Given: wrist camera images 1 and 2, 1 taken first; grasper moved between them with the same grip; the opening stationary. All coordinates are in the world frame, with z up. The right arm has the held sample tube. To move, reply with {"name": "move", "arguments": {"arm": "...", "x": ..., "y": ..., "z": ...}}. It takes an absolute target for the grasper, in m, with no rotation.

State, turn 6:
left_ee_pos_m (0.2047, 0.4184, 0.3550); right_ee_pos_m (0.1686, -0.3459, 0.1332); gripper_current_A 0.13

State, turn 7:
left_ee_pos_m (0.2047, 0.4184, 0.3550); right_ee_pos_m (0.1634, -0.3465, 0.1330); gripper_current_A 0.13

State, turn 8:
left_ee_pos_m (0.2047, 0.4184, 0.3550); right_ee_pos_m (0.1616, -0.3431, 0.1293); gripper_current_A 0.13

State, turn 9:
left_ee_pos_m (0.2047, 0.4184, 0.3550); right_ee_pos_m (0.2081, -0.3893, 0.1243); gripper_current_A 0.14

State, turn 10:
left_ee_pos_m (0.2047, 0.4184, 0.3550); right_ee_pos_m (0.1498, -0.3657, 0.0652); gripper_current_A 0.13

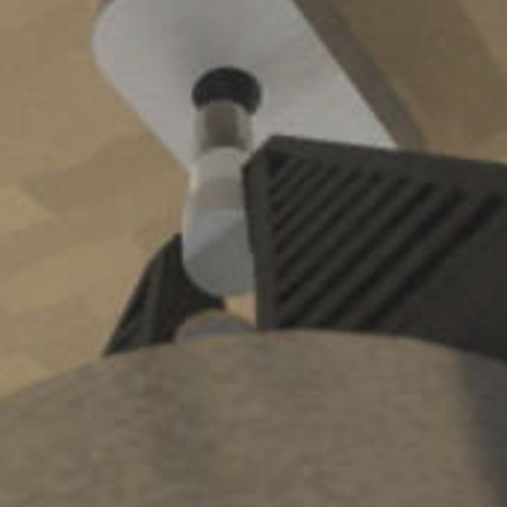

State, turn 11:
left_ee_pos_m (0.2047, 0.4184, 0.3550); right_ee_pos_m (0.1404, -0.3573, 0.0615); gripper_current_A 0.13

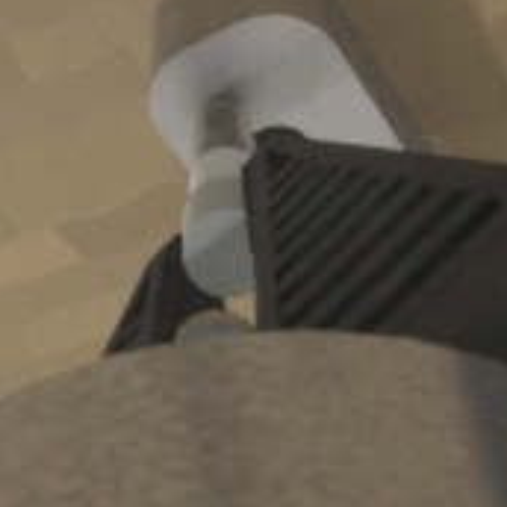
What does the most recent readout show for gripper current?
0.13 A
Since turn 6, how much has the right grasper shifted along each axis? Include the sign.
(-0.0282, -0.0114, -0.0717)
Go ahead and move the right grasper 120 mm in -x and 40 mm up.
{"name": "move", "arguments": {"arm": "right", "x": 0.0204, "y": -0.3573, "z": 0.1015}}
